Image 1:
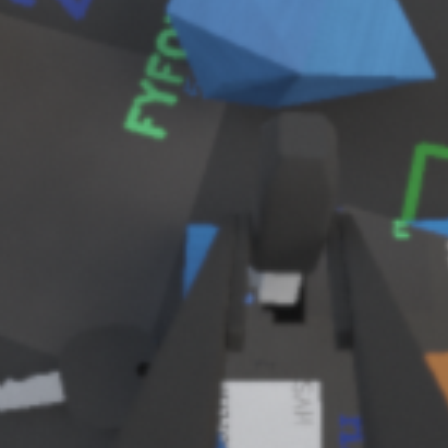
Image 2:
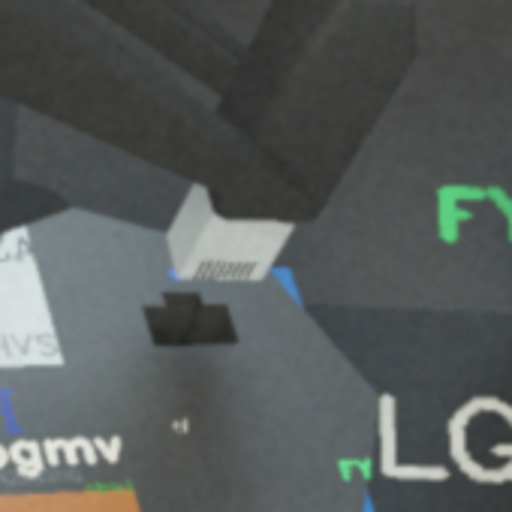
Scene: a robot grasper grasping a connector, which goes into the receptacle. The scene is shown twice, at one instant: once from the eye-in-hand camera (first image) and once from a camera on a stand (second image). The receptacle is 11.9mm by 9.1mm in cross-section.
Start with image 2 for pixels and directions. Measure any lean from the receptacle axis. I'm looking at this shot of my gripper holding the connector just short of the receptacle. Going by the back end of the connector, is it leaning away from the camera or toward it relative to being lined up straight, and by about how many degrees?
Toward the camera, 3°

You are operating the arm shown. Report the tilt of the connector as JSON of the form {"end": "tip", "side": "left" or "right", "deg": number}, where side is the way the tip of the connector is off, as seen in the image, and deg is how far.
{"end": "tip", "side": "left", "deg": 6}

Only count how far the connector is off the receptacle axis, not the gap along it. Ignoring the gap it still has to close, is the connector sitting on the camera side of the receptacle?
No

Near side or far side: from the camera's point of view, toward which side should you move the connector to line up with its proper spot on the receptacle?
Near side

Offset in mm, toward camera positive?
-2.4 mm
